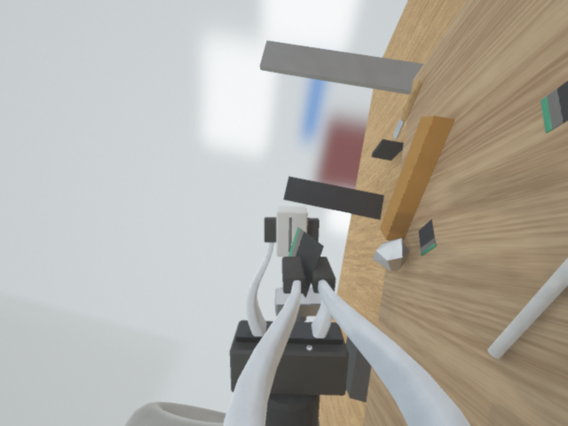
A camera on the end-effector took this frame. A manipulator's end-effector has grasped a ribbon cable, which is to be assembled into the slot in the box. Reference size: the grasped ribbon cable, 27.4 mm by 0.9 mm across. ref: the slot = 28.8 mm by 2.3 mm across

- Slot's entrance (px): (290, 235)
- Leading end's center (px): (291, 247)
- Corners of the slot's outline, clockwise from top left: (289, 217), (292, 217), (291, 252), (288, 252)
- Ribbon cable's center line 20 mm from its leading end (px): (303, 260)
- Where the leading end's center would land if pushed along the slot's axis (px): (291, 229)
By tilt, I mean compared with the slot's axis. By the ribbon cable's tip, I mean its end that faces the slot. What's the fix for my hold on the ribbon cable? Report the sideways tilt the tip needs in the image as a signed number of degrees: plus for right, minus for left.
18°
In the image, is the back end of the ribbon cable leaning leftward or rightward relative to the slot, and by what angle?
Rightward, 18°
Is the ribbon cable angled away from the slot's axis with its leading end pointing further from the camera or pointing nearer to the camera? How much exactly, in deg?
4° further
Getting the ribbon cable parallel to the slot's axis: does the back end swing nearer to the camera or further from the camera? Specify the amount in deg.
4° further
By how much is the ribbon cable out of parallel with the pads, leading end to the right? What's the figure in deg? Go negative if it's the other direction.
-14
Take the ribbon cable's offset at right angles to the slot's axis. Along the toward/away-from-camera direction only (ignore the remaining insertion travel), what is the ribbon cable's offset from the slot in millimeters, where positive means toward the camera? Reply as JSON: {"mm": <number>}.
{"mm": 5}
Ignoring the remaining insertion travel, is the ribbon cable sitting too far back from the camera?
No.
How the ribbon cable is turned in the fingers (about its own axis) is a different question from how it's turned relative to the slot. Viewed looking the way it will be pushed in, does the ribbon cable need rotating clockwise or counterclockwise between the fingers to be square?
counterclockwise
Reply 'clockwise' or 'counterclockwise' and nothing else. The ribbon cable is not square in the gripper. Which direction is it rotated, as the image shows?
clockwise
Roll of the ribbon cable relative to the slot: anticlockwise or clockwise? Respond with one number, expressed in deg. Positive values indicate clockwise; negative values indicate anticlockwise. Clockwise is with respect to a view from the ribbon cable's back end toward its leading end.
18
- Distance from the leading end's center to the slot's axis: 5 mm
